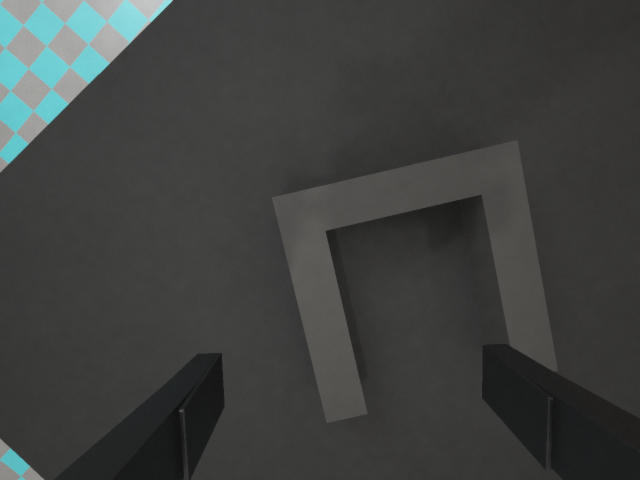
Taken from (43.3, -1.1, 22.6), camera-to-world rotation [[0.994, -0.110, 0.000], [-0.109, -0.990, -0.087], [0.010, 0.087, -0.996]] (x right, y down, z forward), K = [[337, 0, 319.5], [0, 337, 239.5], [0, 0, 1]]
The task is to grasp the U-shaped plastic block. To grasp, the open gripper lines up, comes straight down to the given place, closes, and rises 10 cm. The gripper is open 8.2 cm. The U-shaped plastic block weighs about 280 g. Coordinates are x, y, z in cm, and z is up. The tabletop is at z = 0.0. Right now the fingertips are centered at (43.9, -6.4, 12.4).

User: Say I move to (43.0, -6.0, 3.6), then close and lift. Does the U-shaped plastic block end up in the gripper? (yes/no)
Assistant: no

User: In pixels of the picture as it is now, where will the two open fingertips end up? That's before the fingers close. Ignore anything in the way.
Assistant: (250, 299) and (392, 294)

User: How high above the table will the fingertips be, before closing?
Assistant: 3.6 cm

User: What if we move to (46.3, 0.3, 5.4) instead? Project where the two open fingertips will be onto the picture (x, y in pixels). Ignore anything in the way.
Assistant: (291, 179) and (454, 175)

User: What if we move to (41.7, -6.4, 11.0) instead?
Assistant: (172, 368) and (402, 360)

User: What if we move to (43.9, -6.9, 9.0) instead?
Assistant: (247, 351) and (443, 345)
